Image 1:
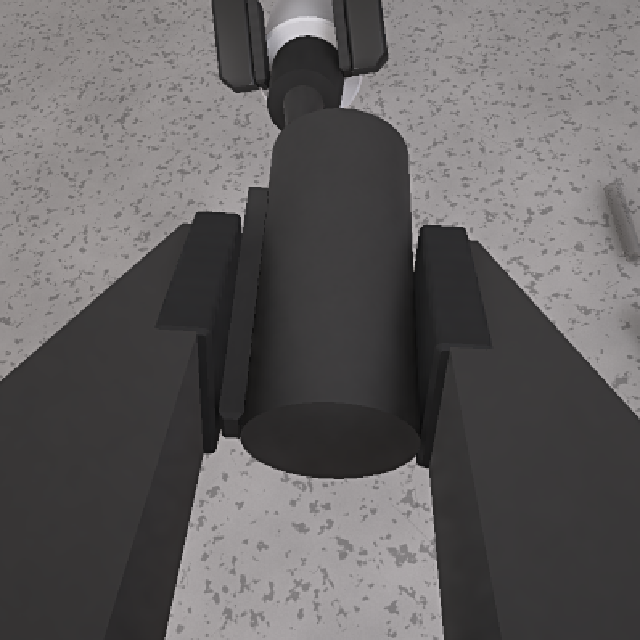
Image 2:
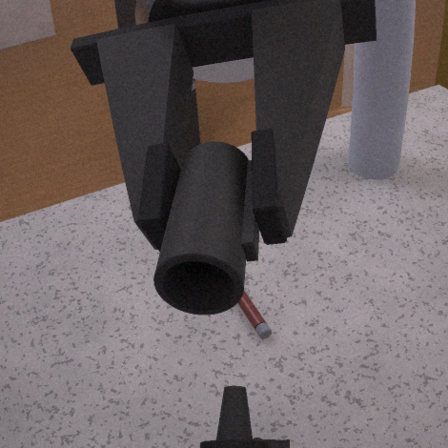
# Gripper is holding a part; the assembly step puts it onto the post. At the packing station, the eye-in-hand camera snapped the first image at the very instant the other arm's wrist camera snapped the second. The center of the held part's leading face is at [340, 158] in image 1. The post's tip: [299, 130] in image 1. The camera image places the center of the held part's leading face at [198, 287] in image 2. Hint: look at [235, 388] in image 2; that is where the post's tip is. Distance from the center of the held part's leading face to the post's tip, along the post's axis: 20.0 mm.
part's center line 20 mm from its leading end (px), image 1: [336, 277]
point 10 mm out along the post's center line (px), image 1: [295, 157]
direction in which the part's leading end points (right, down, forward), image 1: [0.04, -0.79, 0.61]
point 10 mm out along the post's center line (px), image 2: [235, 339]
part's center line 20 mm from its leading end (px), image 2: [208, 223]
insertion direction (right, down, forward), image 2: [-0.01, 0.80, -0.60]
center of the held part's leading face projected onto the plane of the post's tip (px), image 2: [194, 383]
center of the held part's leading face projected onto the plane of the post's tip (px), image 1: [342, 103]
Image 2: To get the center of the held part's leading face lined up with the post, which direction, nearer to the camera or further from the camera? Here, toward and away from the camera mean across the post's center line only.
further
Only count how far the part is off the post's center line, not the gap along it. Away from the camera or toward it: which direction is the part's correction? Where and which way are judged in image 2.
Away from the camera.
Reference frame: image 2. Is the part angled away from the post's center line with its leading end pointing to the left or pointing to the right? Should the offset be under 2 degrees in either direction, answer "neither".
left
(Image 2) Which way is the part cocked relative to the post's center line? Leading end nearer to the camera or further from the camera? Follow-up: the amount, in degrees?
19 degrees nearer
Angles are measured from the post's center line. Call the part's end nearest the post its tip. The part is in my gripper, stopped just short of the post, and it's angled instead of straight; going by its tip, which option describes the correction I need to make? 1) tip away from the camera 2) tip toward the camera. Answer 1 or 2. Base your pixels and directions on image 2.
1
